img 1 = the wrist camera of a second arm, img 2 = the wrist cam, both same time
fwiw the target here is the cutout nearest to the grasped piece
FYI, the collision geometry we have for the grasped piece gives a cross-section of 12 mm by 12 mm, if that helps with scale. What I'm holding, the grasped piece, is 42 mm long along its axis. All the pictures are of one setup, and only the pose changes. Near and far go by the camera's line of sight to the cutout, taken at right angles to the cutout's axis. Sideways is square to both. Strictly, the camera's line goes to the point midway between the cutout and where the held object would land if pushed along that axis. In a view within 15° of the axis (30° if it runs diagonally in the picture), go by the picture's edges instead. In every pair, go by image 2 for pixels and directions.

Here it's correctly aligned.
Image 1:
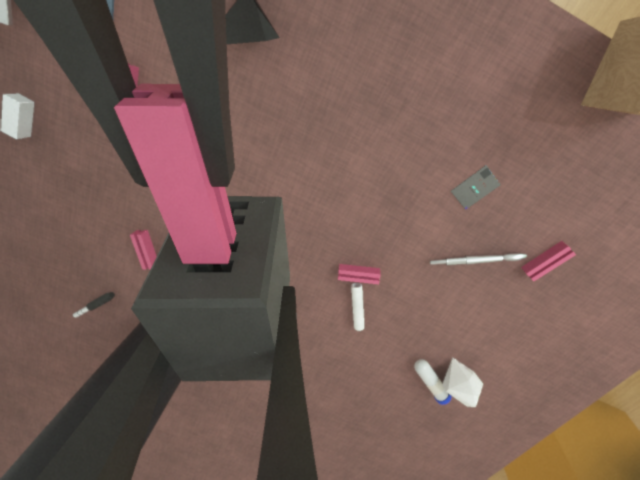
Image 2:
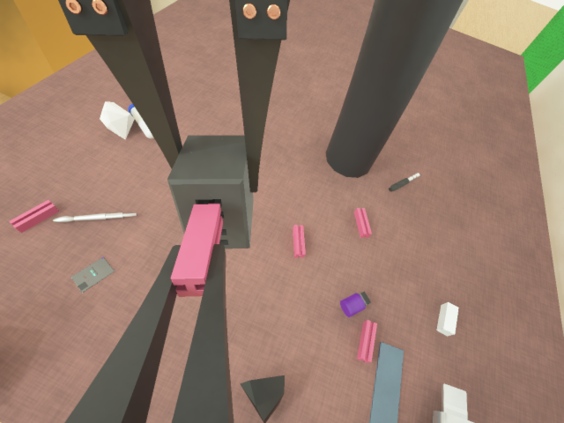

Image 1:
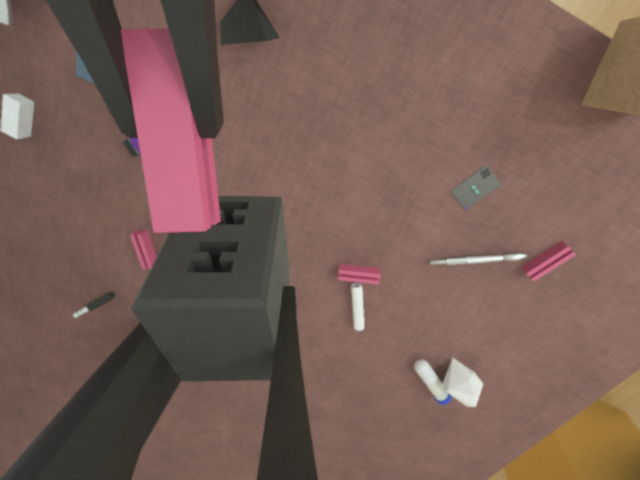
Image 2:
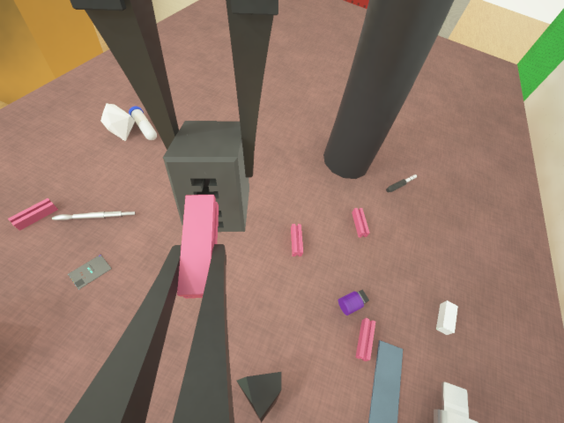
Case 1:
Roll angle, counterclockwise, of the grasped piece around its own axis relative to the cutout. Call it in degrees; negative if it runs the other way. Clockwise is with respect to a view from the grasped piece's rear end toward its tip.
0.0
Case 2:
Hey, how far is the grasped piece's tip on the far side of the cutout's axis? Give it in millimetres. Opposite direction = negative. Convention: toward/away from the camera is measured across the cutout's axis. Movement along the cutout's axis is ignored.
-4
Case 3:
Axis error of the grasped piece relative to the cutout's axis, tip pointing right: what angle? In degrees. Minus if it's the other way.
-12.0
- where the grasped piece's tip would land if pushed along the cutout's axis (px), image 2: (208, 183)
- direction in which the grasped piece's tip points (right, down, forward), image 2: [-0.06, -0.93, 0.37]

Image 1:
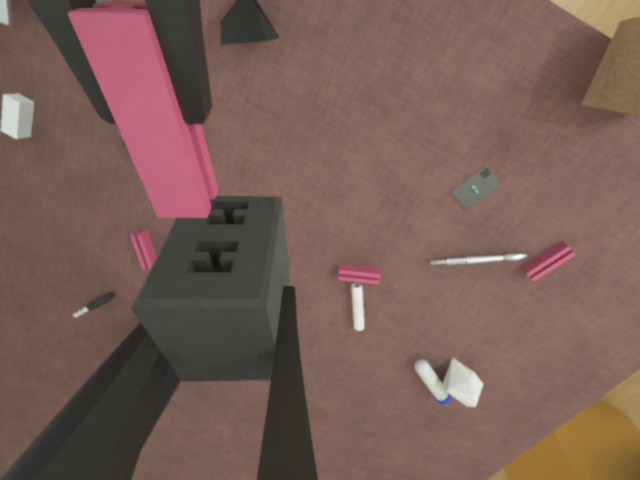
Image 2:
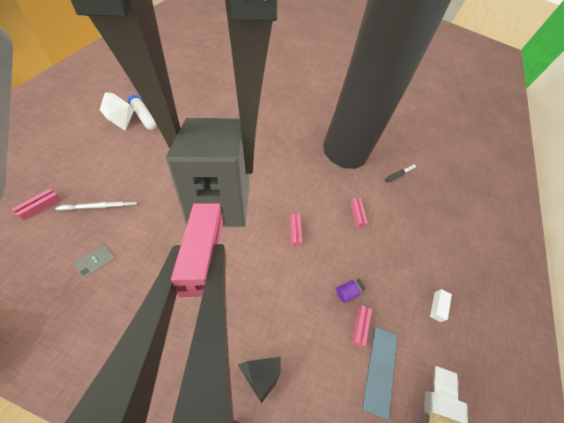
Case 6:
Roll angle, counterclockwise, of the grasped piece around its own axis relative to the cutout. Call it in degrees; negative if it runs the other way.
0.0
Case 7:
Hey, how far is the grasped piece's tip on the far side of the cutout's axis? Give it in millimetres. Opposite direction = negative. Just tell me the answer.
2
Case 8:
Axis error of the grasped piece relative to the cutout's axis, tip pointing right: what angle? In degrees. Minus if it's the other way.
-0.3
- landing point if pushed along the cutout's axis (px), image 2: (213, 191)
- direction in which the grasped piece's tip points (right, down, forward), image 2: [-0.05, -0.68, 0.73]

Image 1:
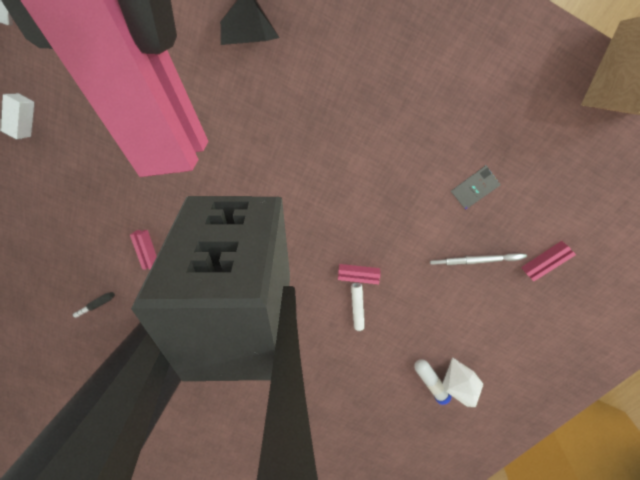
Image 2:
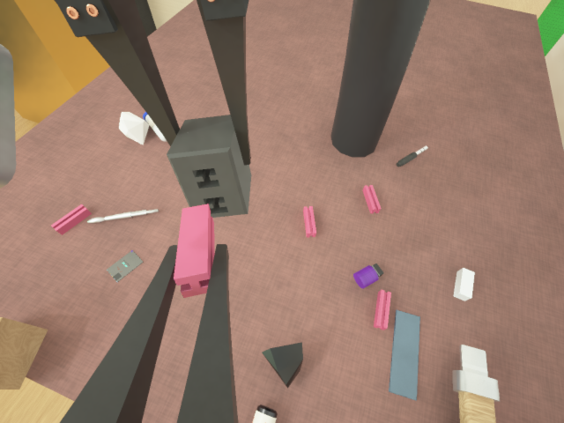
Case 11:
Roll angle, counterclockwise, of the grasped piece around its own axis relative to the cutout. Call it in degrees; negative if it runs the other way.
-2.4
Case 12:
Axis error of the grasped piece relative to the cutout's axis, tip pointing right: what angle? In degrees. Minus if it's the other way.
-7.5
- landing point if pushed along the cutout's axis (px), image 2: (209, 179)
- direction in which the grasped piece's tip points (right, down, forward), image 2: [-0.21, -0.61, 0.76]

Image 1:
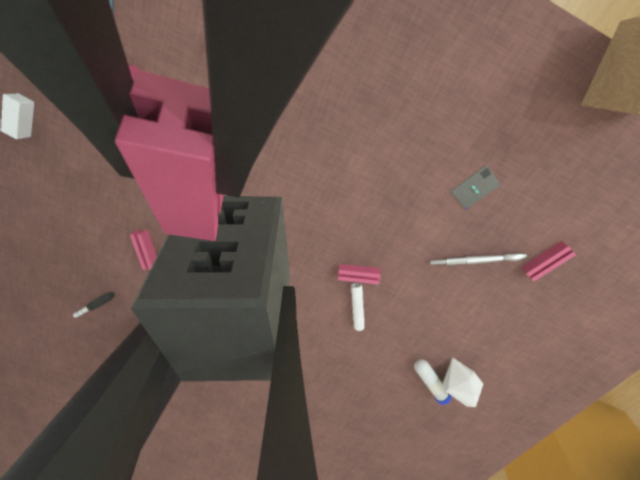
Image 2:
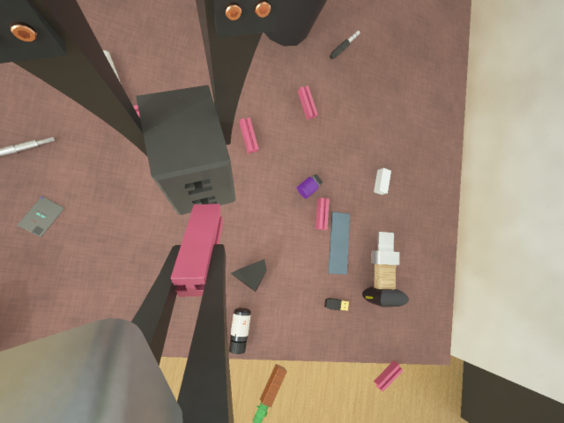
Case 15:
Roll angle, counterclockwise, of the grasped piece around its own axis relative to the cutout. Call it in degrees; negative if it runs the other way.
0.0
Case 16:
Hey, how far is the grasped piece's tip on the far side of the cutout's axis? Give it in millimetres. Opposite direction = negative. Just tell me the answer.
1
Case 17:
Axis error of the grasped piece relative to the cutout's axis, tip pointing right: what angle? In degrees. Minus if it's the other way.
17.9
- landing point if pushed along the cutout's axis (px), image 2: (202, 187)
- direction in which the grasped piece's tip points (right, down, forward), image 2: [-0.05, -0.66, 0.75]
